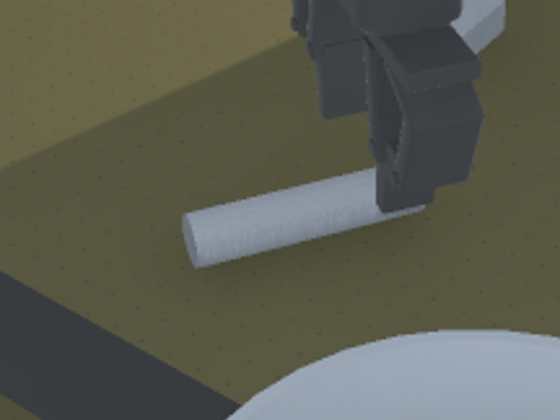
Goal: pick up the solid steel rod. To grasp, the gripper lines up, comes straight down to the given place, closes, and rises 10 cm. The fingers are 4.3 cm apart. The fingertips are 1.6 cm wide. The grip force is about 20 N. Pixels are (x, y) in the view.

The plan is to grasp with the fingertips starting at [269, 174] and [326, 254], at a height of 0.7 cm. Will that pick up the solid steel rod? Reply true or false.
true
